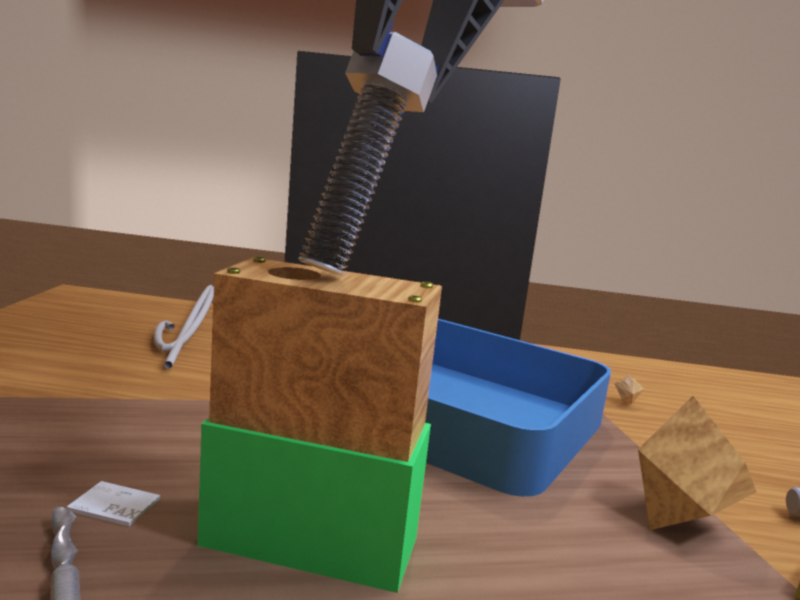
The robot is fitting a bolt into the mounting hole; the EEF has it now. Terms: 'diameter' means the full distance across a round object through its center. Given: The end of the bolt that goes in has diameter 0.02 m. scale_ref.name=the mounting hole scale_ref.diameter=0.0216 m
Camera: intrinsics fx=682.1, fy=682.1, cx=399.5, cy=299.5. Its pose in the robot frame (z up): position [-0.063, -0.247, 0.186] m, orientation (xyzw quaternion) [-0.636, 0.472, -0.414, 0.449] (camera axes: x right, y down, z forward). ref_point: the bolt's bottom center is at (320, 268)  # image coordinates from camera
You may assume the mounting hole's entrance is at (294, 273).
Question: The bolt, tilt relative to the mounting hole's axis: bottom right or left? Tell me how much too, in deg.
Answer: 16° left

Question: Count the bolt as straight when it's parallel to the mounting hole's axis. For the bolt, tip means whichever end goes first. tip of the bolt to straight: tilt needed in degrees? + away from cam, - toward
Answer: +16°

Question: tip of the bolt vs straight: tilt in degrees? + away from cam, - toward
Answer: -16°

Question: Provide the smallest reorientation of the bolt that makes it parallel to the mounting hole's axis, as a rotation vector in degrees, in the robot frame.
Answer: [-10, -20, 0]

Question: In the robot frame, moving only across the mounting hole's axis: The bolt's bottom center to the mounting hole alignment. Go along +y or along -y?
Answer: +y

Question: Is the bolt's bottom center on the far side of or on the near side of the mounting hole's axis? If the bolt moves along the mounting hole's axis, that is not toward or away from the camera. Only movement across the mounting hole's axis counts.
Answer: Near side

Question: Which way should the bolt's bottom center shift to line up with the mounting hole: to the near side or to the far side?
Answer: Far side

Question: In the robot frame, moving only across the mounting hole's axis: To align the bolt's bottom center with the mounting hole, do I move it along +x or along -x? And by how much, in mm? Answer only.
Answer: 3.4 mm +x

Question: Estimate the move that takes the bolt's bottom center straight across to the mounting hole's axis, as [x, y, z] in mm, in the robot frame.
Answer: [3.4, 12.1, 0.0]
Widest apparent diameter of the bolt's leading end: 45 px
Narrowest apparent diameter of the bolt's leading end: 3 px
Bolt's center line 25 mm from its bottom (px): (342, 209)
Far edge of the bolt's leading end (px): (318, 268)
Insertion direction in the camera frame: [-0.10, 0.96, 0.26]
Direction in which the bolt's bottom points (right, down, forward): [-0.34, 0.94, -0.05]
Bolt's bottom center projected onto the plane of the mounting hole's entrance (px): (320, 279)
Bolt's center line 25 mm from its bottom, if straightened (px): (325, 205)
